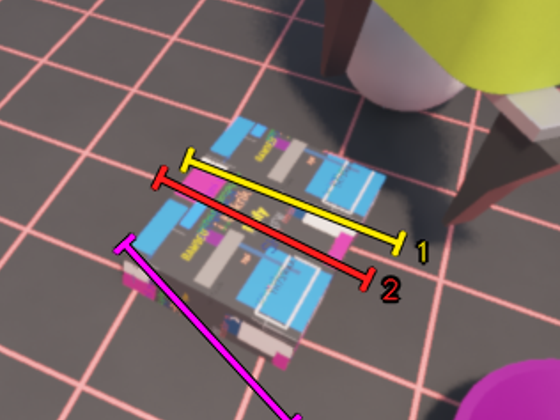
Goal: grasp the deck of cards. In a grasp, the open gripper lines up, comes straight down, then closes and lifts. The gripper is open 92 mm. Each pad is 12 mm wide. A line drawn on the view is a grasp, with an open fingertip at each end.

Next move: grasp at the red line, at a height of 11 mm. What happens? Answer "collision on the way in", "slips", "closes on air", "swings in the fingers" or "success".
success
